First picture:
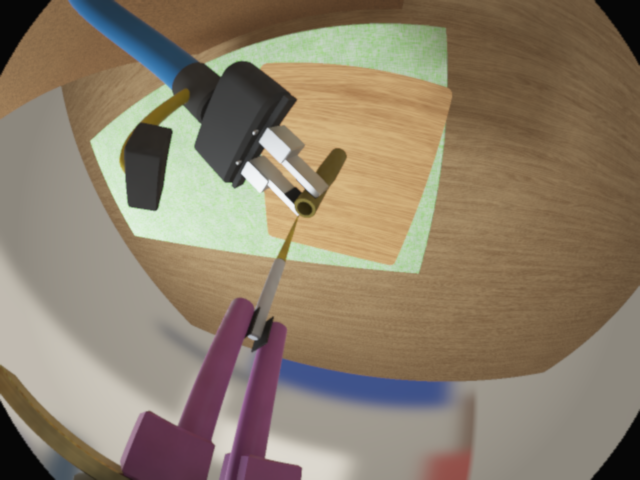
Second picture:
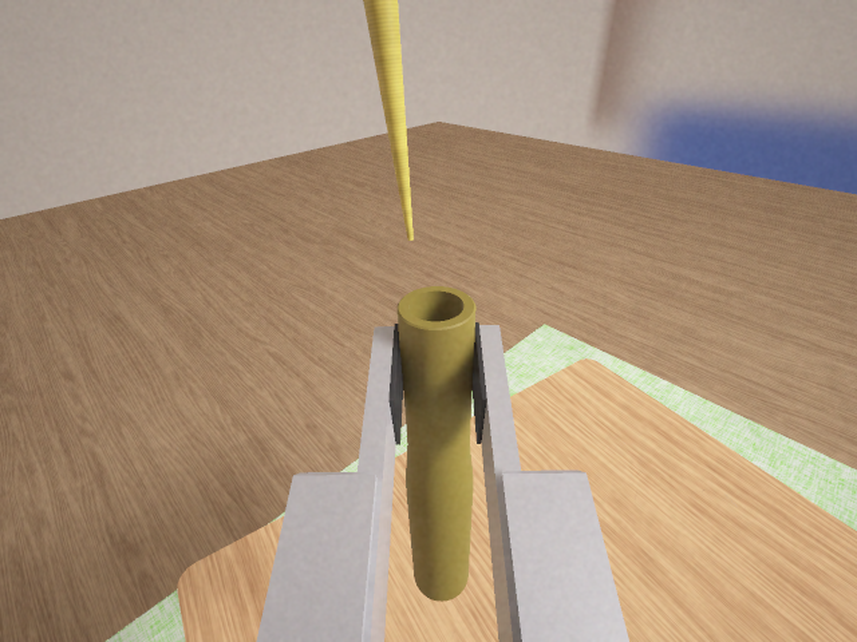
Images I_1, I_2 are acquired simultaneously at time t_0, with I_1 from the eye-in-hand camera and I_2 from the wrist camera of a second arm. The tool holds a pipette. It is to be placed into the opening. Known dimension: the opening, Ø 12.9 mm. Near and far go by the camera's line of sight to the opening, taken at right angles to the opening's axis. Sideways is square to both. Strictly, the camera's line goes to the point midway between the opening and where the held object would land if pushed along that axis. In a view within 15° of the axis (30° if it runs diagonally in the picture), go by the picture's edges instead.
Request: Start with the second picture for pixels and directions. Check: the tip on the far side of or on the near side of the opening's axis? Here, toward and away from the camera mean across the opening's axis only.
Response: near side
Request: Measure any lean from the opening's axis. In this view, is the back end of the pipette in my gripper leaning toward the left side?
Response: Yes
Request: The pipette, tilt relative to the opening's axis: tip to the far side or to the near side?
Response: near side
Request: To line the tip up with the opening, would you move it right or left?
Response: right
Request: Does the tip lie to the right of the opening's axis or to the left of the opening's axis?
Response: left
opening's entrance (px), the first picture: (304, 208)
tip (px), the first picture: (298, 216)
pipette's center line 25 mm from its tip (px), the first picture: (288, 239)
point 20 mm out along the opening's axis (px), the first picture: (295, 223)
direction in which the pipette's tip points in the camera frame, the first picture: [0.14, -0.64, 0.75]
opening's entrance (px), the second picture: (436, 305)
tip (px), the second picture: (410, 239)
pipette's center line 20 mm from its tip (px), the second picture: (397, 135)
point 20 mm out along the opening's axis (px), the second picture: (434, 224)
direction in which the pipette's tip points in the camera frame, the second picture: [0.10, 0.86, 0.49]
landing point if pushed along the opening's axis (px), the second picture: (414, 310)
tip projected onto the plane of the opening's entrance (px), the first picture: (306, 203)
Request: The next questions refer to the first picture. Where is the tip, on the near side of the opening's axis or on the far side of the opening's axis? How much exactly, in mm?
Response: near side, 5 mm
